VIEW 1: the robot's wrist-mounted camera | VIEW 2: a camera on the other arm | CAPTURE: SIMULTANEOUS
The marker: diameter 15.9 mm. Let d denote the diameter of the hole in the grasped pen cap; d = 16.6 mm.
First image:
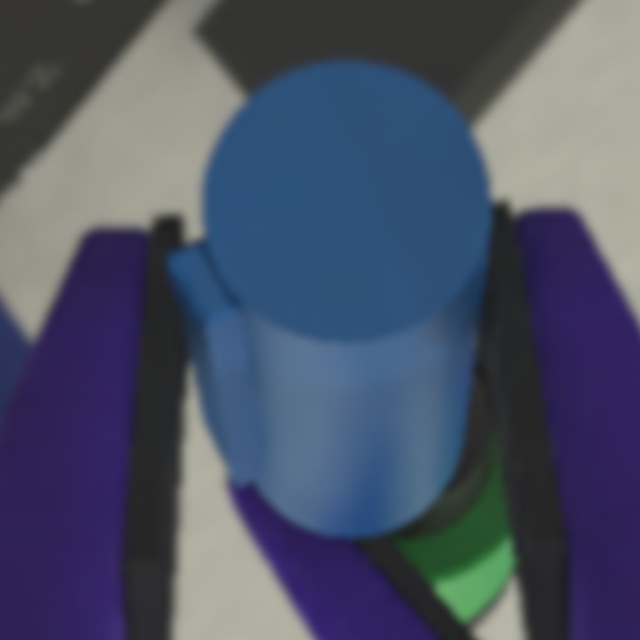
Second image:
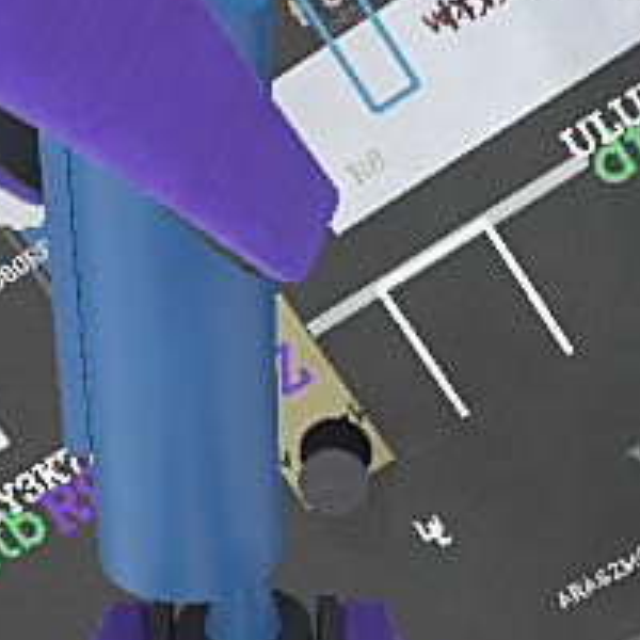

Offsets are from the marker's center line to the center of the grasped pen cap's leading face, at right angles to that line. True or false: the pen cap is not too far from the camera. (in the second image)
False
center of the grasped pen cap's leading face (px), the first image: (351, 422)
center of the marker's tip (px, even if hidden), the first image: (407, 398)
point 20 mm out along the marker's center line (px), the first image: (411, 332)
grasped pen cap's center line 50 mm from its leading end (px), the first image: (347, 237)
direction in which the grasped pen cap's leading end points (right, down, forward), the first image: [-0.01, 0.47, 0.88]
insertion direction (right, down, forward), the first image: [-0.01, 0.47, 0.88]
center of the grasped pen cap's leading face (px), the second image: (190, 551)
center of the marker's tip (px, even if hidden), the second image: (241, 568)
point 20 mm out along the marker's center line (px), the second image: (235, 396)
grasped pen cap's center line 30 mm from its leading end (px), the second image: (177, 286)
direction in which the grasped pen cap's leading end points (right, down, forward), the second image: [0.02, 0.89, 0.45]
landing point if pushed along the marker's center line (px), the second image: (191, 562)
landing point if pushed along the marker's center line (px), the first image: (351, 427)
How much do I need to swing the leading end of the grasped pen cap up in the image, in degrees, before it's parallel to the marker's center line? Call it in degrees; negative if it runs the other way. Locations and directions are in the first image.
0
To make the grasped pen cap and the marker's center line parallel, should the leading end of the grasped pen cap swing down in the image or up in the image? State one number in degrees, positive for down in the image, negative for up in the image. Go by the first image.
0
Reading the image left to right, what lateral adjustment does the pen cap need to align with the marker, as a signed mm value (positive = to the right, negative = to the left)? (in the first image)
+5 mm
